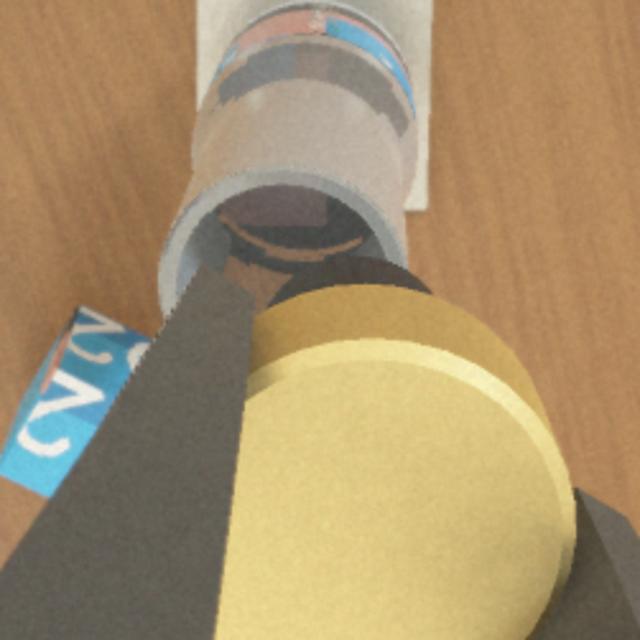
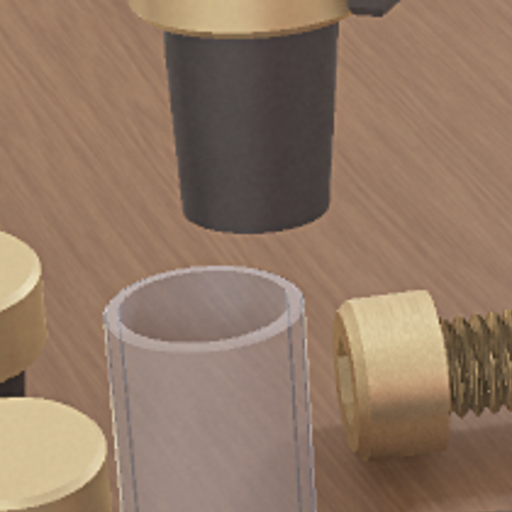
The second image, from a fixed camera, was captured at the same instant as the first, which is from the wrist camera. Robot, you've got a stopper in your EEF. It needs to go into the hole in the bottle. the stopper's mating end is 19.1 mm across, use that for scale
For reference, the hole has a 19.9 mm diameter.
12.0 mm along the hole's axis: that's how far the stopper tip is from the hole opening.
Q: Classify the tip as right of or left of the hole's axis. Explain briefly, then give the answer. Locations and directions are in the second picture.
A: Tip at (255, 206), hole at (203, 305)
Gap along the axis ≈ 12.0 mm
Pushed straight in, it lands at (261, 303)
Its miss has a component of 58.6 px right
Scale that way ≈ 8.69 px/mm
Offset = 58.6 / 8.69 = 6.7 mm
Answer: right
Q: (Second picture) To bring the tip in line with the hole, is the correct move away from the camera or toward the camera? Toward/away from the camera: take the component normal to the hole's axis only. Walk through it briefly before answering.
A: The second picture: tip at (255, 206), hole at (203, 305)
The first picture: tip at (354, 348), hole at (283, 288)
Let g be the gap along the axis, d the offset away from the second picture's camera, and s the offset to the right in the second picture
s ≈ 6.7 mm
In the second picture it looks 10.7 mm out along the axis: 0.91 g + 0.41 d = 10.7
In the first picture it looks 4.2 mm out along the axis: 0.32 g - 0.95 d - 0.04 s = 4.2
Solving: g = 12.0 mm, d = -0.6 mm
Answer: away
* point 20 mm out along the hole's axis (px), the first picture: (271, 366)
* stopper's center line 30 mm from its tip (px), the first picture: (365, 493)
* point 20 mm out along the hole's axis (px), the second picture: (191, 143)
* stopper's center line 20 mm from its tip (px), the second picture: (250, 35)
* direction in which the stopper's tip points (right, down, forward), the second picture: [0.07, 0.86, 0.50]
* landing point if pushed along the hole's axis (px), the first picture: (355, 303)
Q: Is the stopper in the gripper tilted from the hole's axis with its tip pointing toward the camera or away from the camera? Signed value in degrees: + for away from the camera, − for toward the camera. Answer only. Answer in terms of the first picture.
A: 1
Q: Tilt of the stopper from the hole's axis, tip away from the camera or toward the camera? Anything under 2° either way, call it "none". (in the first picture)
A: none
